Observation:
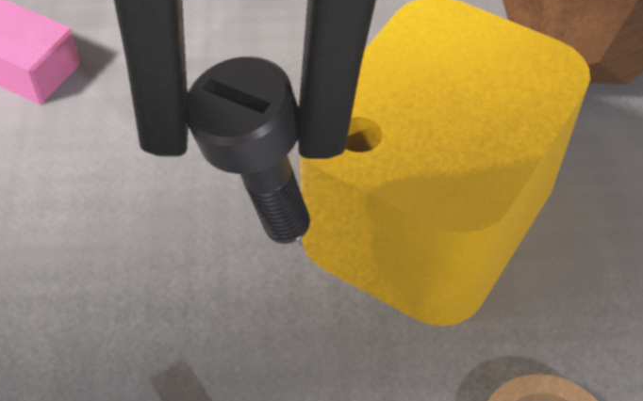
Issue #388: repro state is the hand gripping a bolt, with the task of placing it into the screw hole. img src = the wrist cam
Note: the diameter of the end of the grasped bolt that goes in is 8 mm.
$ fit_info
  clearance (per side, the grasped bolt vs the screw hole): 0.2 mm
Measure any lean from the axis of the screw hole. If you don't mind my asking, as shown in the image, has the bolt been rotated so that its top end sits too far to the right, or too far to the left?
Its top end sits 10° too far to the left.
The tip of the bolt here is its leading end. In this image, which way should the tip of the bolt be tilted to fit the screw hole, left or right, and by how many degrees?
Left, 10 degrees
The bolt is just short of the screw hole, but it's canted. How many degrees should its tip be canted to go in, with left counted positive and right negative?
+10°
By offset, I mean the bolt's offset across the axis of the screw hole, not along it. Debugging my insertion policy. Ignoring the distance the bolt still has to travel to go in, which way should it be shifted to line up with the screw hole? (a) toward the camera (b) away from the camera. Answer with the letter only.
b
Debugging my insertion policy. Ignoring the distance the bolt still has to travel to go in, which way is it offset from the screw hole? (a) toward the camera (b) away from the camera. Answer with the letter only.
a
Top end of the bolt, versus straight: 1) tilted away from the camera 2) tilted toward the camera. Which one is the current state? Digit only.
2
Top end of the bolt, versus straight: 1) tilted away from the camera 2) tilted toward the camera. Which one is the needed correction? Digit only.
1
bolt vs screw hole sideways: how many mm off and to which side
12.0 mm, left
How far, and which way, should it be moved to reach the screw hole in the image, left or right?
12.0 mm right
